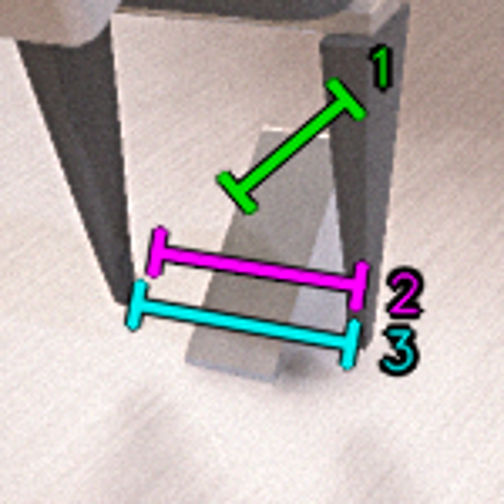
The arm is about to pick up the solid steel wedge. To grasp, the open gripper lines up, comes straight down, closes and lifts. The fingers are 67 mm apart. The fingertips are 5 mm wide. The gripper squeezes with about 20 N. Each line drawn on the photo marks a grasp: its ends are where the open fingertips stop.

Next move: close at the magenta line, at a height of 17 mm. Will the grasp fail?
No
